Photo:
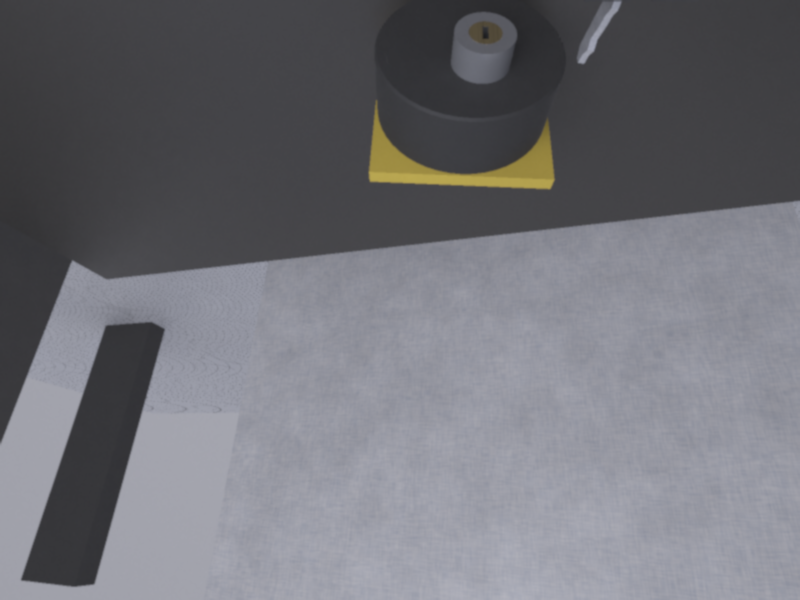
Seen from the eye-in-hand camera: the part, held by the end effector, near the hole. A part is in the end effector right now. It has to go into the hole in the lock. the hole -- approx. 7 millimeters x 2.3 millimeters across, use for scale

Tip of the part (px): (580, 60)
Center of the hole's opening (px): (485, 32)
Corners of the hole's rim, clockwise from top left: (482, 26), (488, 26), (489, 39), (482, 38)
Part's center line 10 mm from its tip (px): (596, 31)
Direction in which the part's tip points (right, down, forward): [-0.12, 0.41, 0.90]
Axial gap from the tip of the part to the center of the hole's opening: 15.0 mm
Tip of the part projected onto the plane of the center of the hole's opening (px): (565, 99)
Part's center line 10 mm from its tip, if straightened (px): (592, 31)
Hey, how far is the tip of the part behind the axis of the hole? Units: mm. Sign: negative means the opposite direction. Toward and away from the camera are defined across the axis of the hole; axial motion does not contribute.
-25.4
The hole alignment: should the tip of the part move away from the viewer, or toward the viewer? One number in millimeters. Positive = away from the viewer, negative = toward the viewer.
25.4
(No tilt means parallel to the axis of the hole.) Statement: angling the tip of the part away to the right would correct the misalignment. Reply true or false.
true
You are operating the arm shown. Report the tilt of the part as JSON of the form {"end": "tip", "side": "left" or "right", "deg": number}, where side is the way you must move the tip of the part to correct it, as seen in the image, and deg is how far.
{"end": "tip", "side": "right", "deg": 6.9}
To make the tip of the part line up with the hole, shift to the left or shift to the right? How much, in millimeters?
33.5 mm left
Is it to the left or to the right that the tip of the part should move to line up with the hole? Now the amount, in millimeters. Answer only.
33.5 mm left
